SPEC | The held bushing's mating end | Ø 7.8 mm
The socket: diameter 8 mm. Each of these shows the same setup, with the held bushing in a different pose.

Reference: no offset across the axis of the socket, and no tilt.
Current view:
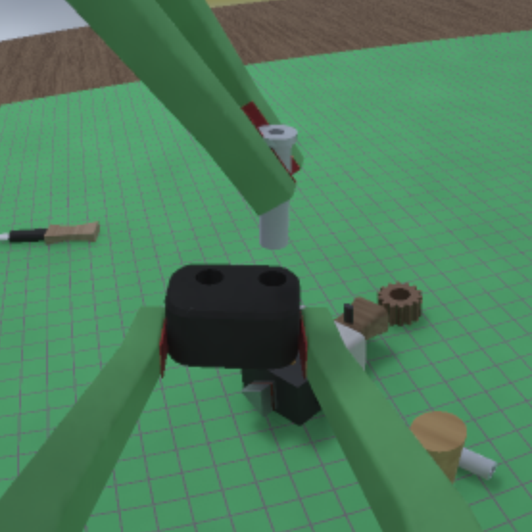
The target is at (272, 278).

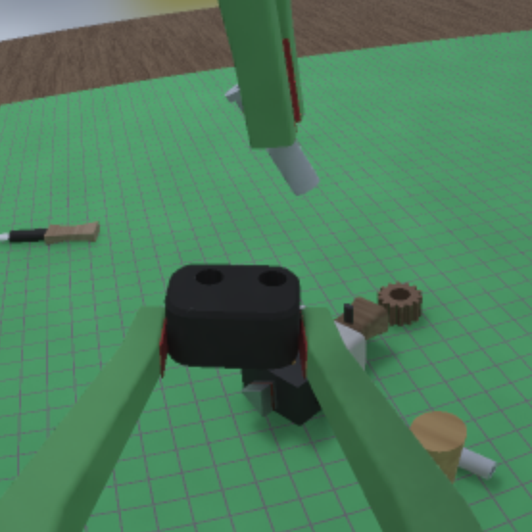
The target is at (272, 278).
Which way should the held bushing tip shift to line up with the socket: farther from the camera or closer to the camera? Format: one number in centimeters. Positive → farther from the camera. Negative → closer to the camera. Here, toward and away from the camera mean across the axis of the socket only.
-0.22
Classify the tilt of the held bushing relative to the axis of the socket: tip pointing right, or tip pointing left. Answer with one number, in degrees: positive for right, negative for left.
+33

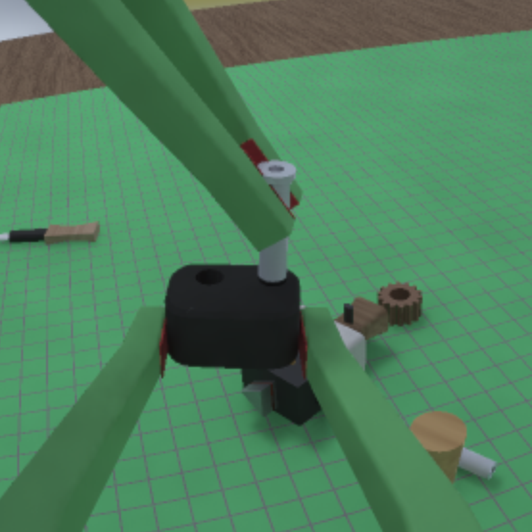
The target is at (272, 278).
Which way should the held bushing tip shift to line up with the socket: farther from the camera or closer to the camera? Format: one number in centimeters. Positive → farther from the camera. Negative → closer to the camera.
+0.01
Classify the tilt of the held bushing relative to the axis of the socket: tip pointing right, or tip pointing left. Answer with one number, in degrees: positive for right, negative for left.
0

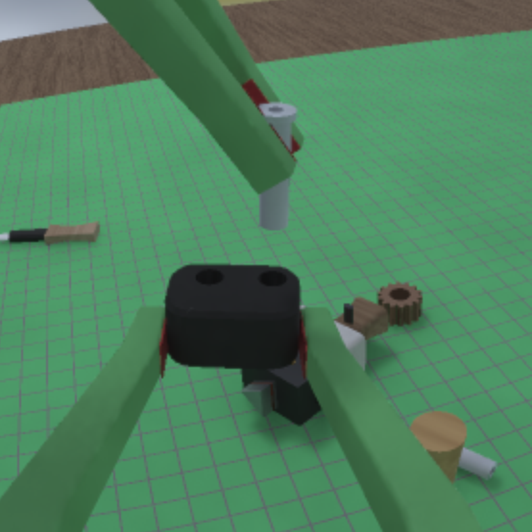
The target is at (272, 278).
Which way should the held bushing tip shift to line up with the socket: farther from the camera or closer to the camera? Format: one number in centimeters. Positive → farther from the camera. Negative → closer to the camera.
0.00
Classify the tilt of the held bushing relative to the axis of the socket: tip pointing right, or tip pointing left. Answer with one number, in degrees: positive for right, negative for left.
0

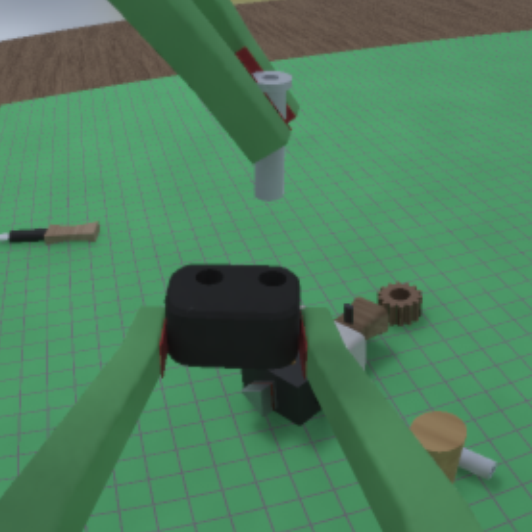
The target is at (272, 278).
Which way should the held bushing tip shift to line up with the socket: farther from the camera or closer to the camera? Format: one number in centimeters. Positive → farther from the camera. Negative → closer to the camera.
-0.03
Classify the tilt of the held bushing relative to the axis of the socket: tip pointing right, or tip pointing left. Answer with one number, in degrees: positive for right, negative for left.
0

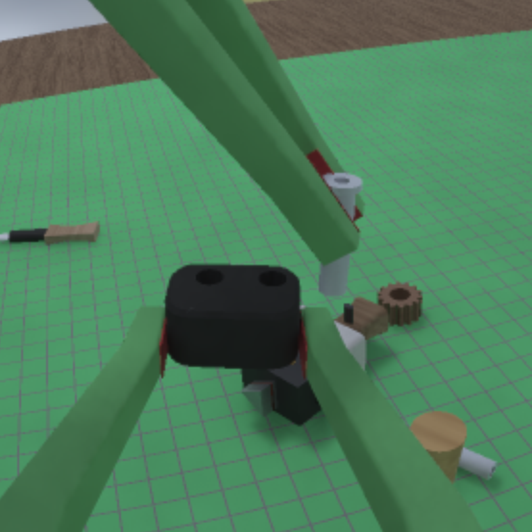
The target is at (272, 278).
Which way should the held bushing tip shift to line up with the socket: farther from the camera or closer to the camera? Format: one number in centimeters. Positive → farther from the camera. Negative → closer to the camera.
+0.45
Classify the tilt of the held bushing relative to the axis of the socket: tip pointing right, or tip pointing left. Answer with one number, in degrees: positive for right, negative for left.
-1
